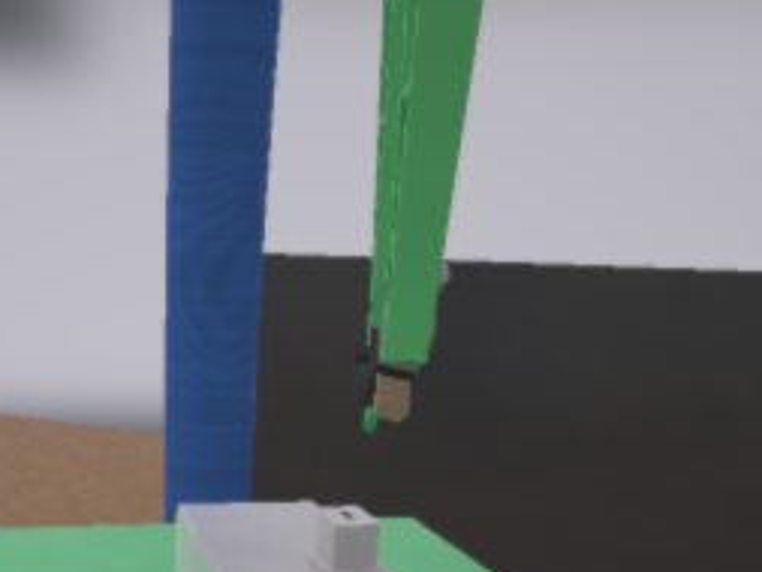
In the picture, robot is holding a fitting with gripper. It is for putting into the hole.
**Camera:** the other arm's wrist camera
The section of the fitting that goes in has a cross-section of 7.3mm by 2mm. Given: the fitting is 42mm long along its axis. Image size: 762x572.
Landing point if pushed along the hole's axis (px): (361, 507)
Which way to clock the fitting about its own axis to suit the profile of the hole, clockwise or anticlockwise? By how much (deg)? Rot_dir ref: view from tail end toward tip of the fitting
Hard to tell from this view: probably between 15° clockwise and 31° anticlockwise. I'd look again from closer, or from another side.
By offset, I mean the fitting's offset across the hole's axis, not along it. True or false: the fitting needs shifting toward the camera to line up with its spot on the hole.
True
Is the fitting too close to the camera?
No.
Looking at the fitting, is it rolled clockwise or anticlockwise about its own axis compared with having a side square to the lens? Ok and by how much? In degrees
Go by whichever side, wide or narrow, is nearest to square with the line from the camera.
Hard to tell from this view: probably between 12° clockwise and 33° anticlockwise. I'd look again from closer, or from another side.
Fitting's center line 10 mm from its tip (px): (381, 389)
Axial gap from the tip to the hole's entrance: 21 mm
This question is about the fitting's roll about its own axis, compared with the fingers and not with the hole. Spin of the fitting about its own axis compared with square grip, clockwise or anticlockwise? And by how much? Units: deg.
Unclear from this view: somewhere between 30° clockwise and 15° anticlockwise. I'd look again from closer, or from another side.
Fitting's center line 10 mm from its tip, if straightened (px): (372, 378)
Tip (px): (368, 421)
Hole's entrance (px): (347, 515)
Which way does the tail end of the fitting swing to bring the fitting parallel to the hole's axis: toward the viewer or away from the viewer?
Away
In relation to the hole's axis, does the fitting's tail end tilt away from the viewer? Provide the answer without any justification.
No
